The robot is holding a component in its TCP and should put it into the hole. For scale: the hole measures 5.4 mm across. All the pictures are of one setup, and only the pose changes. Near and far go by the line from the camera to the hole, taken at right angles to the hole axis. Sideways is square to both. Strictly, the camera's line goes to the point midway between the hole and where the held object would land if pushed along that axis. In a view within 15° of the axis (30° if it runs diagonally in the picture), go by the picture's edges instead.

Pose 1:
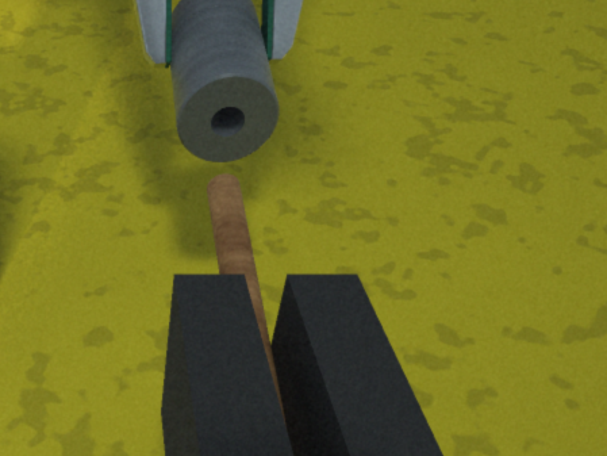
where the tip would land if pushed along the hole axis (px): (211, 114)

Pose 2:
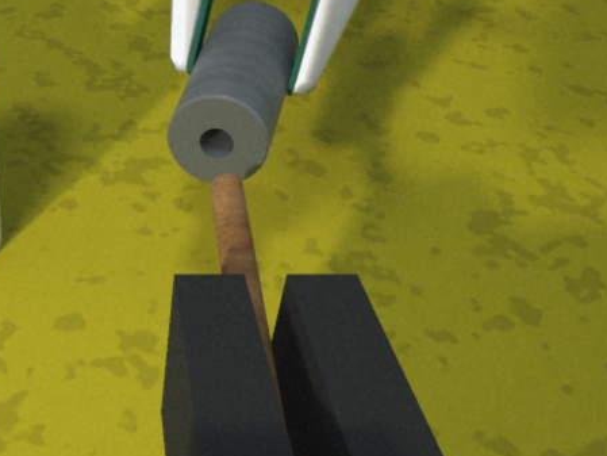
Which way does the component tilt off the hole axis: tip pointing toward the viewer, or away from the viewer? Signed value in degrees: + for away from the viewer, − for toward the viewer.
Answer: 4
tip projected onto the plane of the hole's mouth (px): (243, 137)

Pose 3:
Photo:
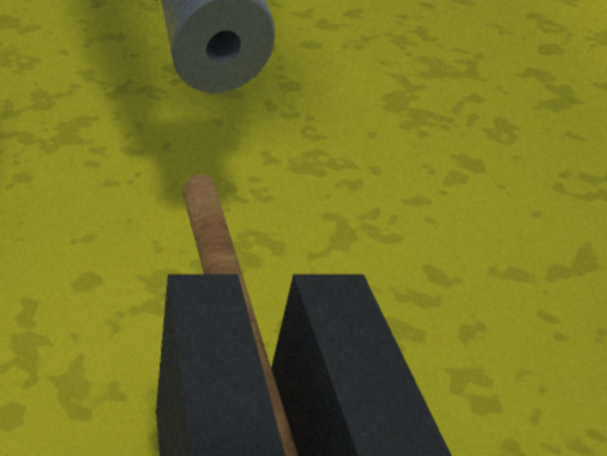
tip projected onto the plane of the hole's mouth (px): (178, 86)

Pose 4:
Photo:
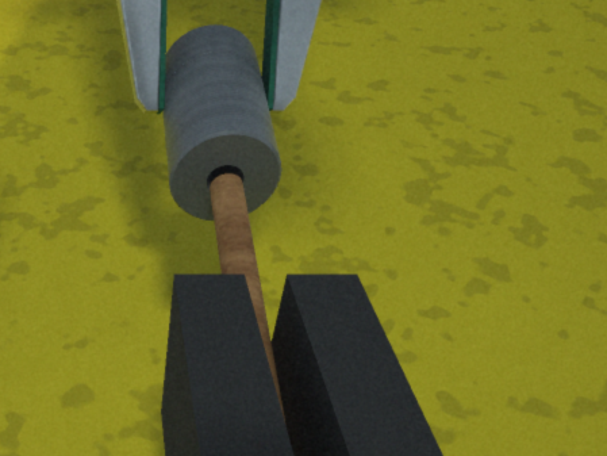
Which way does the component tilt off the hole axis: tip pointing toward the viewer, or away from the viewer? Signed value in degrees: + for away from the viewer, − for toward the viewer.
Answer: 0
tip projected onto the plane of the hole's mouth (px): (225, 180)

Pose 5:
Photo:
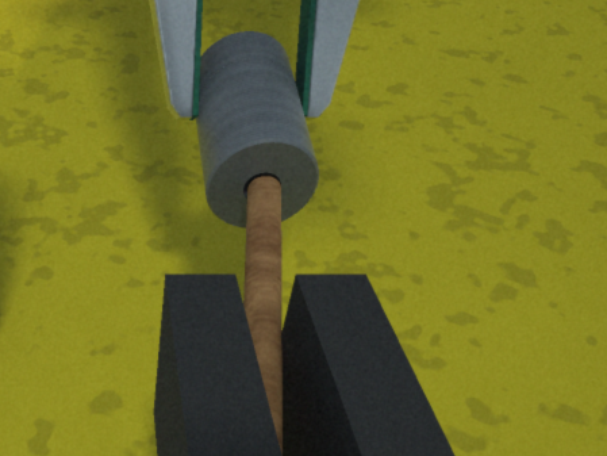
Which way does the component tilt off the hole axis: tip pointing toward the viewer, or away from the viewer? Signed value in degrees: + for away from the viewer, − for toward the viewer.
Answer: 3
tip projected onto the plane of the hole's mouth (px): (263, 187)

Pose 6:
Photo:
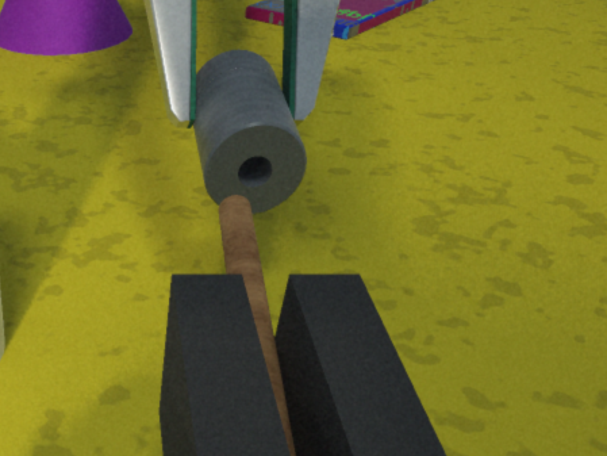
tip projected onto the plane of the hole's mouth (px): (225, 172)

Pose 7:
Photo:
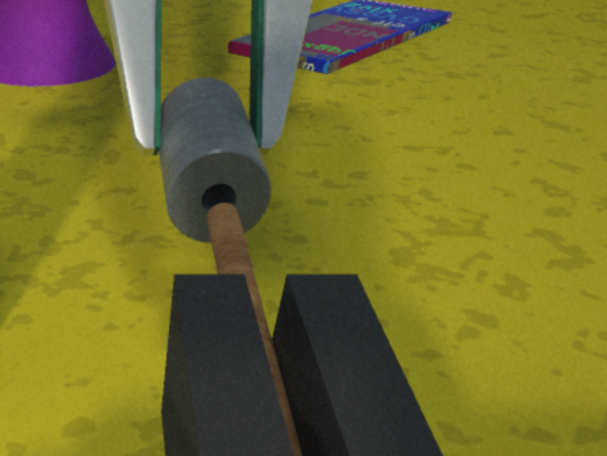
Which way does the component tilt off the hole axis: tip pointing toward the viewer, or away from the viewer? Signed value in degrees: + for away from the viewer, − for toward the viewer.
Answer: 0
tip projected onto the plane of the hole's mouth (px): (218, 201)

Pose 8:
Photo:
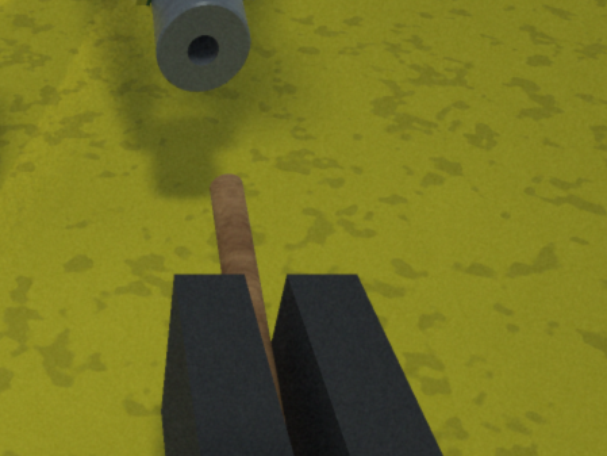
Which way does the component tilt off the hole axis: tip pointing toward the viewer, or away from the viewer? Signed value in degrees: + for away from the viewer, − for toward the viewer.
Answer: 0
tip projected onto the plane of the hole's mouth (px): (204, 50)
